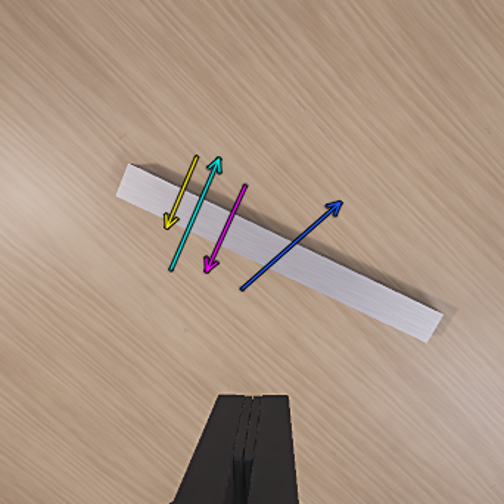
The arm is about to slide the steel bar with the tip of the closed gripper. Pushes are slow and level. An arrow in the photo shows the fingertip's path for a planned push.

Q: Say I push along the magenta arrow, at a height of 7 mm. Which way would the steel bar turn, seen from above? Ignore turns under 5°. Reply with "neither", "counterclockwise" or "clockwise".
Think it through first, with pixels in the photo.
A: The push goes from [245, 185] to [206, 270].
In the photo, it goes mostly down.
The center of mass is at [283, 254].
The push's line passes left of the center of mass.
Pushing down, left of the center of mass, turns it counterclockwise.
Answer: counterclockwise
